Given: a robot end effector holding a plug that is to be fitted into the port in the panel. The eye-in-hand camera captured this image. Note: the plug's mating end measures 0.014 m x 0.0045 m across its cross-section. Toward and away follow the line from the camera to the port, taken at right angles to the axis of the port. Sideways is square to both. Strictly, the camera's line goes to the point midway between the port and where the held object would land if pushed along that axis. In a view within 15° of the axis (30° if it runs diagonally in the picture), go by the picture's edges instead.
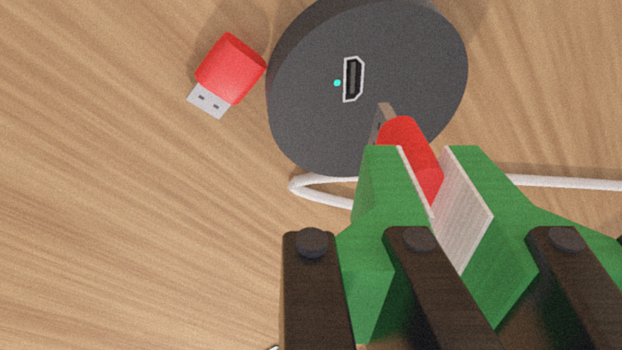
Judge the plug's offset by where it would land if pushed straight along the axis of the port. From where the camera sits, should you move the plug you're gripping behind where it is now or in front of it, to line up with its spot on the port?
Behind
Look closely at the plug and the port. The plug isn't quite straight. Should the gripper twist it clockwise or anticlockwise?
anticlockwise
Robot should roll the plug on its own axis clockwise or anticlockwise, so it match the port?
anticlockwise
